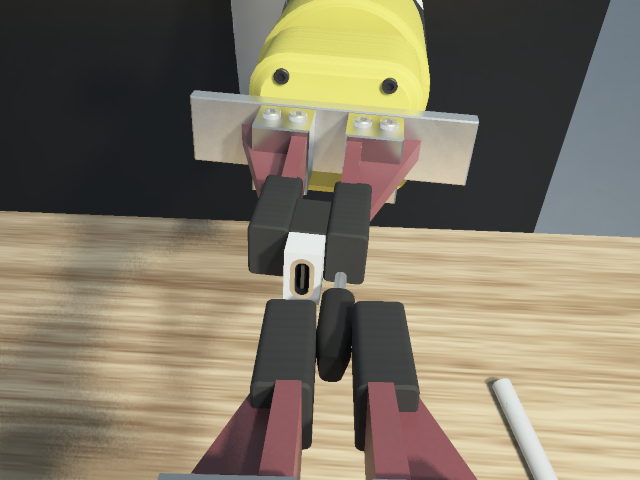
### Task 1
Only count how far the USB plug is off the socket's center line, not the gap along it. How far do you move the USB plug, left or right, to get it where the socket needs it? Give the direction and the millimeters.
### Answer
8.8 mm left
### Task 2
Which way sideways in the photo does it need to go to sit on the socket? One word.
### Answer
left
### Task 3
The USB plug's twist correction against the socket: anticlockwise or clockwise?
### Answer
The twist correction is clockwise.
